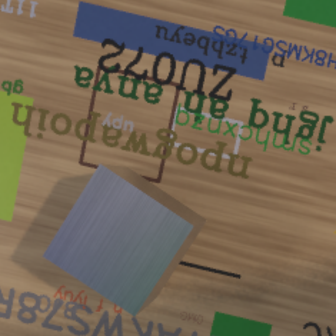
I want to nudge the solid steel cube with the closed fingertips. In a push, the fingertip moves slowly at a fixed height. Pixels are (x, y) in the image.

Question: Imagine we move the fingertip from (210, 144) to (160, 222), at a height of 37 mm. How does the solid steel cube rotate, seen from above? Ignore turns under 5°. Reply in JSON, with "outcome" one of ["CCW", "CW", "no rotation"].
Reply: {"outcome": "CW"}

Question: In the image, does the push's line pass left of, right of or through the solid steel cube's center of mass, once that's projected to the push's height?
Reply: Right of it

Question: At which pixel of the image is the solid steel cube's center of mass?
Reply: (130, 236)

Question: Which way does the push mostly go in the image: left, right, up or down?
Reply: down
